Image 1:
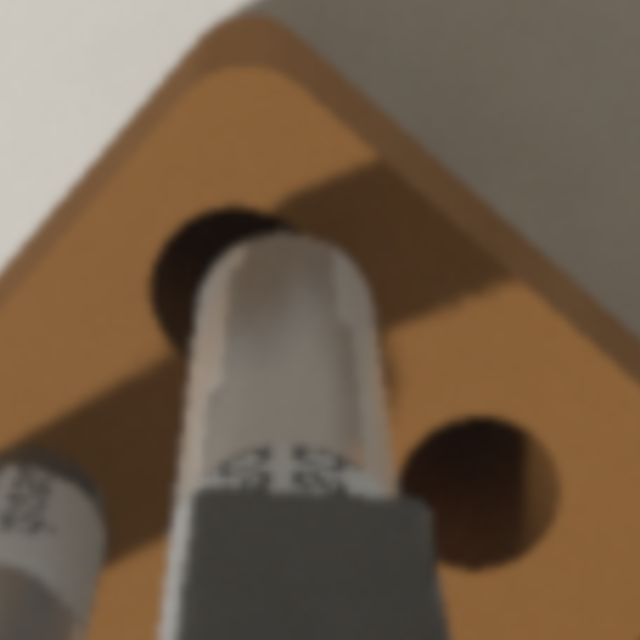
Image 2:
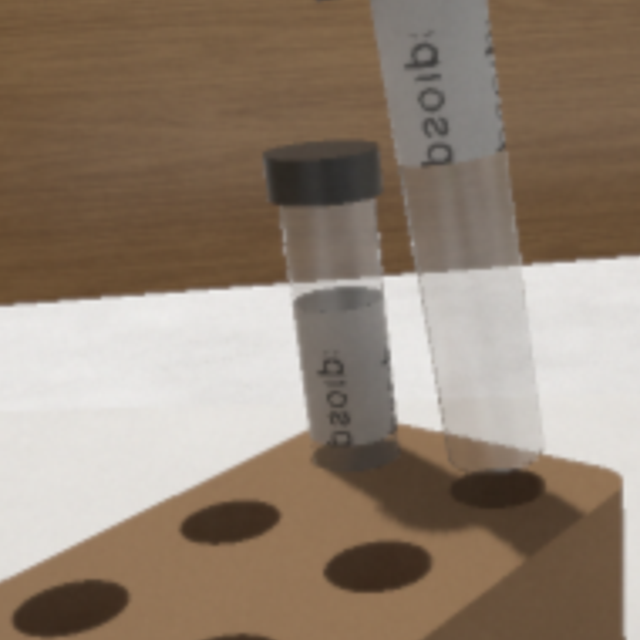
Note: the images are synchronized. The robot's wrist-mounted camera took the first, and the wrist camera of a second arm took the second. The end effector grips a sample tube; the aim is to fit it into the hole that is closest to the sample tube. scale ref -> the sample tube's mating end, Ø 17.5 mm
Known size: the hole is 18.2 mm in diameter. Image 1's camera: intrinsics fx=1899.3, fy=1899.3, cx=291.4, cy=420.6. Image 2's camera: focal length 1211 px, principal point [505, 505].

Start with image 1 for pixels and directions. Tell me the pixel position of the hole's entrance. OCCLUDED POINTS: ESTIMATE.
[235, 290]
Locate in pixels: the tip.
[285, 314]
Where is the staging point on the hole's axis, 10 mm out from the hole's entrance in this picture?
[234, 315]
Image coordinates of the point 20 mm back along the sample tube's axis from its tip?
[285, 387]
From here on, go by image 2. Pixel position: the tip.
[497, 456]
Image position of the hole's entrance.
[498, 487]
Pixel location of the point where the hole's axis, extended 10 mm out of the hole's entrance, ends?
[494, 437]
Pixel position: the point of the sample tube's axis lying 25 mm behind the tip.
[477, 322]
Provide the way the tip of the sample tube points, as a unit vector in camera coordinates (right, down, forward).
[0.13, 0.89, 0.43]
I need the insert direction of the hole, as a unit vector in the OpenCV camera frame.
[0.05, 0.90, 0.43]
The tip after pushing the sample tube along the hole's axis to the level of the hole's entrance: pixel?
[499, 498]
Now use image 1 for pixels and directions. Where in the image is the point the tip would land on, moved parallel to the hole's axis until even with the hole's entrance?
[283, 293]
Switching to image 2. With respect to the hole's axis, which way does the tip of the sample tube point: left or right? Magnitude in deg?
5 degrees right
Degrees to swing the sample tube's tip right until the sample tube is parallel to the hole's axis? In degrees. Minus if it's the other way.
-5
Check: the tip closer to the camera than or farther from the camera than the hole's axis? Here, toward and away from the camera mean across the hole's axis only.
Closer
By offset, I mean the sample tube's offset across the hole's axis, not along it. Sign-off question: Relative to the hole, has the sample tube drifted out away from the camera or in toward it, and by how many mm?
In toward the camera, 5 mm
